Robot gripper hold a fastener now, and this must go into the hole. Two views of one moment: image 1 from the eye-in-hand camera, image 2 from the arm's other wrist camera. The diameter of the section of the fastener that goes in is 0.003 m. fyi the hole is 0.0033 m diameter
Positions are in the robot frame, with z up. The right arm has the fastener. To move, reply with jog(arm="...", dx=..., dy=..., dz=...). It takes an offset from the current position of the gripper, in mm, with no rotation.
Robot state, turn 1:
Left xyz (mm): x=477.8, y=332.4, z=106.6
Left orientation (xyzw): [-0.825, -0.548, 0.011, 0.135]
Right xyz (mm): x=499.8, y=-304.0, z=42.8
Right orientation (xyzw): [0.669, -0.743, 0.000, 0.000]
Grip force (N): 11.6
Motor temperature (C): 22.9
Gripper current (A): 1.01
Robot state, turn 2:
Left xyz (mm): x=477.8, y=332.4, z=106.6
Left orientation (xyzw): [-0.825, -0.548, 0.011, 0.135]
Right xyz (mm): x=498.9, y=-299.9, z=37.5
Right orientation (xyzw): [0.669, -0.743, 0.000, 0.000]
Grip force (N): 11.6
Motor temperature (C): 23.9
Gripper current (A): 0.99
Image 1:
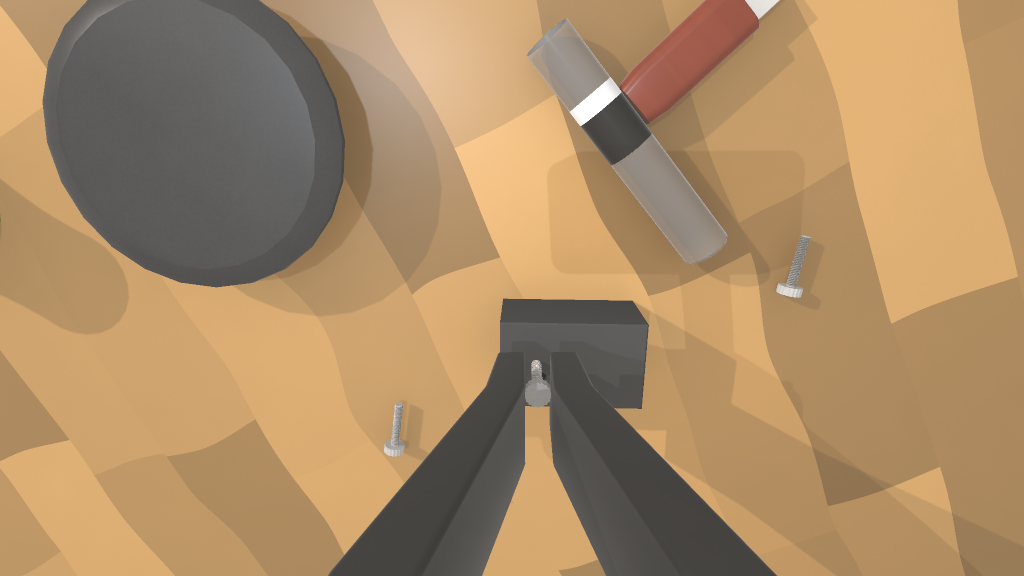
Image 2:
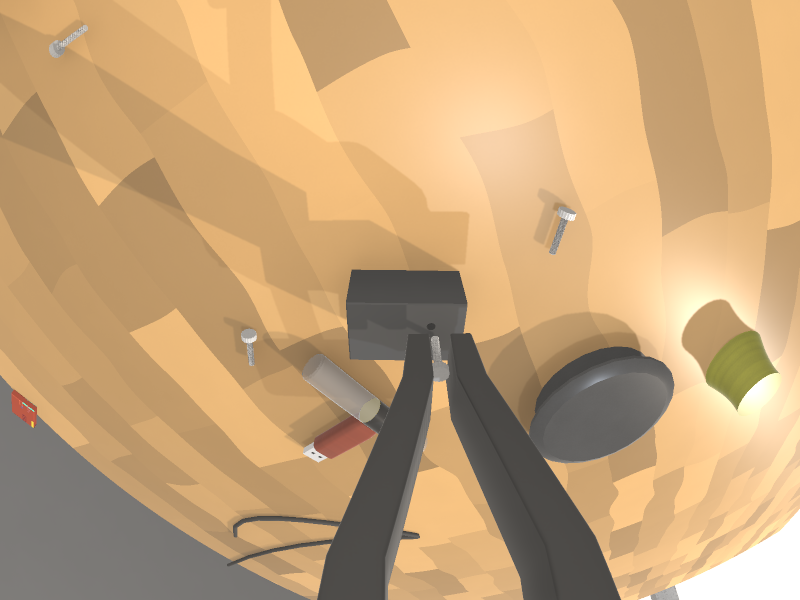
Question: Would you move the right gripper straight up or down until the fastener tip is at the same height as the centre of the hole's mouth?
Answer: jog(arm="right", dx=0.0, dy=0.0, dz=-1.1)
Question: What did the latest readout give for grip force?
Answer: 11.6 N
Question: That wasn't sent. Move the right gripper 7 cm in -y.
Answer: jog(arm="right", dx=0.0, dy=-70.0, dz=0.0)
